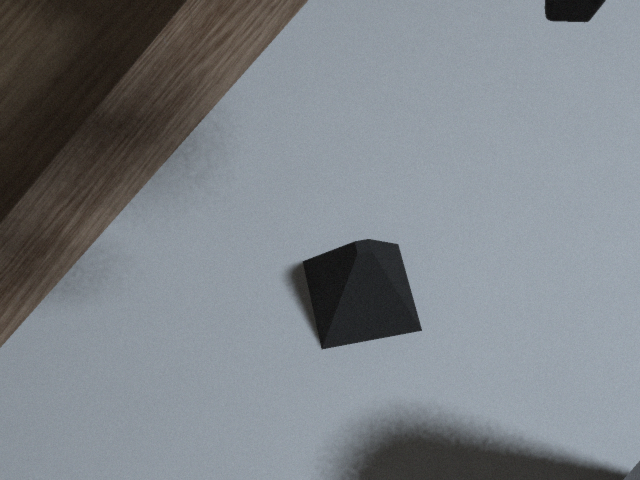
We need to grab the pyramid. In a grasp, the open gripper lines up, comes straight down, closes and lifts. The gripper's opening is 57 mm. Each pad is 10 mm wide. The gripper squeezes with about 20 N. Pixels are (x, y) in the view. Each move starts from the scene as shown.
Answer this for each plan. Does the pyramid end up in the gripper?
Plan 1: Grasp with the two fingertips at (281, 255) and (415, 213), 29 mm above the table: No
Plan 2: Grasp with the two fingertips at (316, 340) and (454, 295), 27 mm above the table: No
